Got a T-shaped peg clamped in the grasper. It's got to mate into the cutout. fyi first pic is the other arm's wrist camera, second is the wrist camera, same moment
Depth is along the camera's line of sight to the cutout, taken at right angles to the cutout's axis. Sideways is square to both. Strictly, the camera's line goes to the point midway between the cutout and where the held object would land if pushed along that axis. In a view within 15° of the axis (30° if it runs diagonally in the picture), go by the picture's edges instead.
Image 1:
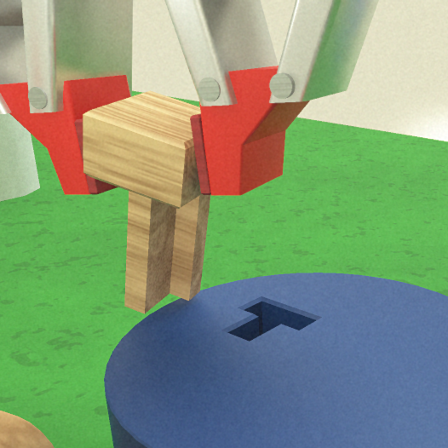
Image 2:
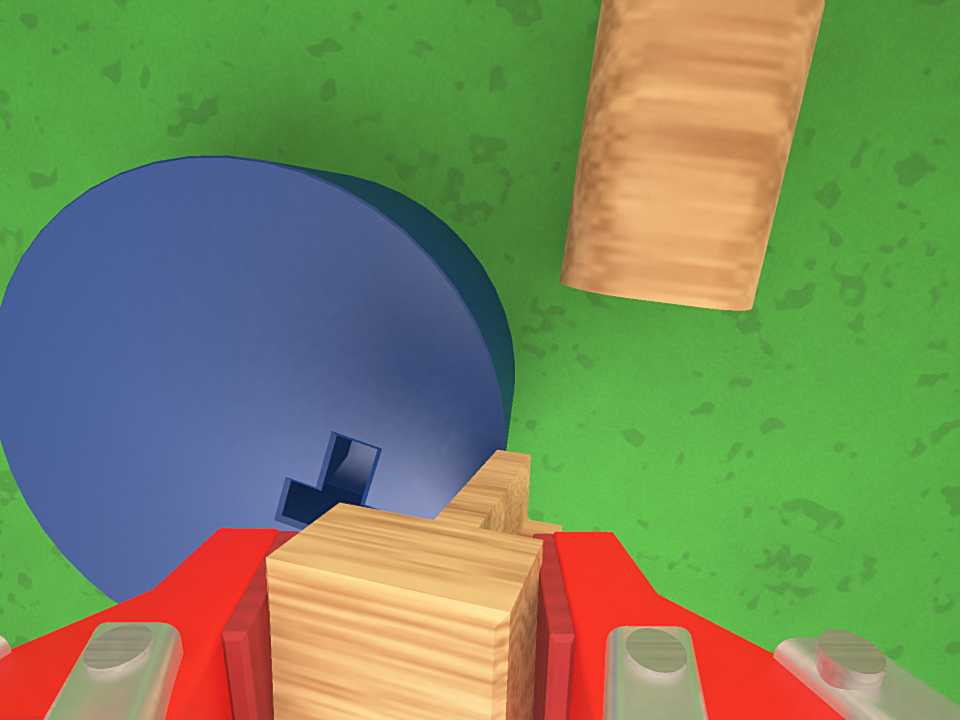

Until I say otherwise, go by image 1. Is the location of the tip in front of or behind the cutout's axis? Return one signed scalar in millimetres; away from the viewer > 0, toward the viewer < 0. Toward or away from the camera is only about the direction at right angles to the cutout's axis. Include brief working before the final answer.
Image 1: tip at [153, 294], cutout at [264, 320]
Image 2: tip at [511, 500], cutout at [341, 490]
Let g be the gap along the axis, d the offset away from image 1's camera, and s the offset to the right in image 1
s ≈ -26.8 mm
In image 1 it looks 7.7 mm out along the axis: 0.89 g + 0.45 d + 0.04 s = 7.7
In image 2 it looks 24.2 mm across the axis (right is positive): 0.9 d - 0.44 s = 24.2
Solving: g = 2.9 mm, d = 13.8 mm
Final answer: 13.8
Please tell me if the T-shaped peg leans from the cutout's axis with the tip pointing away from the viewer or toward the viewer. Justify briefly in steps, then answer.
If it were straight, the T-shaped peg would be seen about 66° from end-on
It's seen about 56° from end-on
Its rear end leans 66 - 56 = 10° toward the viewer, so its tip points away from the viewer
Final answer: Away
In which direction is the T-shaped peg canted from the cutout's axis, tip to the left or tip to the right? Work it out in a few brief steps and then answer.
Tip at [153, 294]
30 mm back along its center line: [160, 188]
If it were straight, that would be at [140, 179]
The difference has a component of 20.7 px to the right
At about 4.42 px/mm, that's 20.7 / 4.42 = 4.7 mm
Its rear end leans asin(4.7 / 30) = 9° that way, so its tip points to the left
Final answer: Left
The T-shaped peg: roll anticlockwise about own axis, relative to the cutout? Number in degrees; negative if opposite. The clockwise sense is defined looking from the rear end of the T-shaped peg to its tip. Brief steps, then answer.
Across its tip, its midline runs from [125, 283] to [183, 305]
Matched to the cutout, that would run from [132, 279] to [176, 310]
So it's rolled about 18° anticlockwise
Final answer: 18
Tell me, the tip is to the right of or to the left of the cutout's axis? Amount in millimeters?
Left, 26.8 mm
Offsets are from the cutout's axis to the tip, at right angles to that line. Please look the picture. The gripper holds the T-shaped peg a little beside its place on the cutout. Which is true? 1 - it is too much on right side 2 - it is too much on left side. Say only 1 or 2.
2
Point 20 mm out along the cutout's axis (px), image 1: [261, 244]
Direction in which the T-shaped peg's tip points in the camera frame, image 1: [-0.22, 0.82, 0.53]
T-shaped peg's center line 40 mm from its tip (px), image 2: [410, 655]
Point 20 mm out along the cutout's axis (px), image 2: [296, 555]
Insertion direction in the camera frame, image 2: [0.10, -0.25, 0.96]
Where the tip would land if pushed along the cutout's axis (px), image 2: [512, 492]
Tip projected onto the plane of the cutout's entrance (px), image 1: [155, 304]
